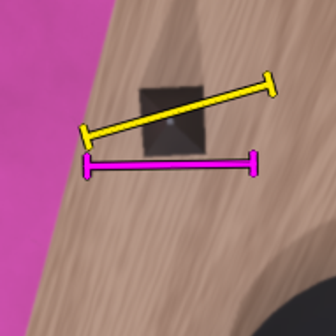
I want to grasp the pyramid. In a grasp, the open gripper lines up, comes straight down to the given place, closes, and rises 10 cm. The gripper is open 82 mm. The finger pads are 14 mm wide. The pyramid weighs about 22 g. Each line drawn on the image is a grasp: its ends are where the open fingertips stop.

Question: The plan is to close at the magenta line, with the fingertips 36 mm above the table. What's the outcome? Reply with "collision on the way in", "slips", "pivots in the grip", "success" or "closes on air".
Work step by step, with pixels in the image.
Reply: Open fingertips: (87, 166) and (253, 163)
Way in: clear.
Between the pads: nothing. They close 6 mm to the side of it.
Answer: closes on air
